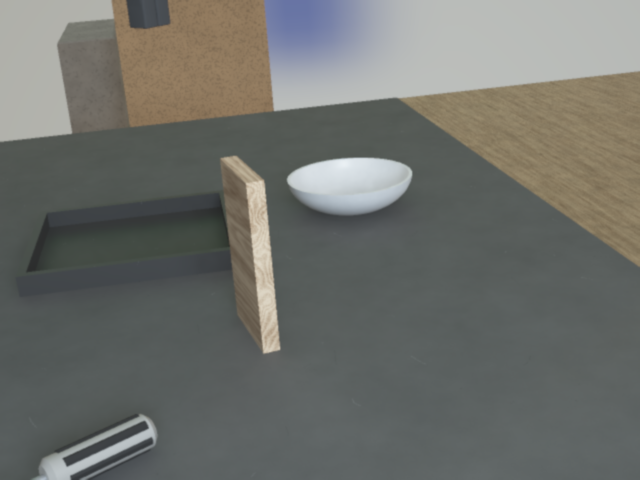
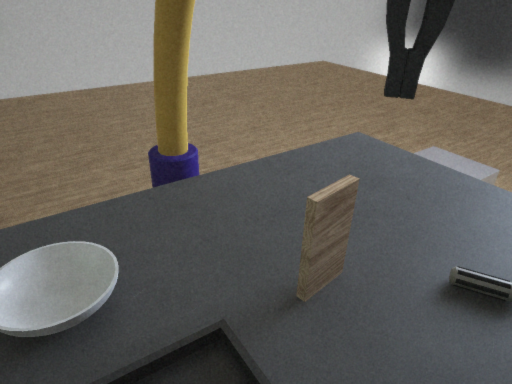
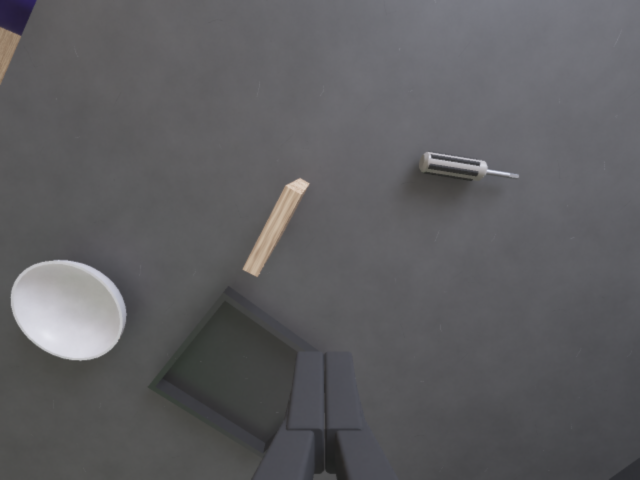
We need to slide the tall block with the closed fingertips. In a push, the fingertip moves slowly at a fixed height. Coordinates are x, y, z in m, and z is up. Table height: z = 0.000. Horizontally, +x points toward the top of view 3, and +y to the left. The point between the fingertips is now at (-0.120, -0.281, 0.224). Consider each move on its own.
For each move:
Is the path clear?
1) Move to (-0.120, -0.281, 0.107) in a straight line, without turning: Yes
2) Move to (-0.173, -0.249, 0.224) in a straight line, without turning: Yes
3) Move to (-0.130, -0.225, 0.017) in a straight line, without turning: No
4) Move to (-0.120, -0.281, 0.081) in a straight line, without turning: Yes
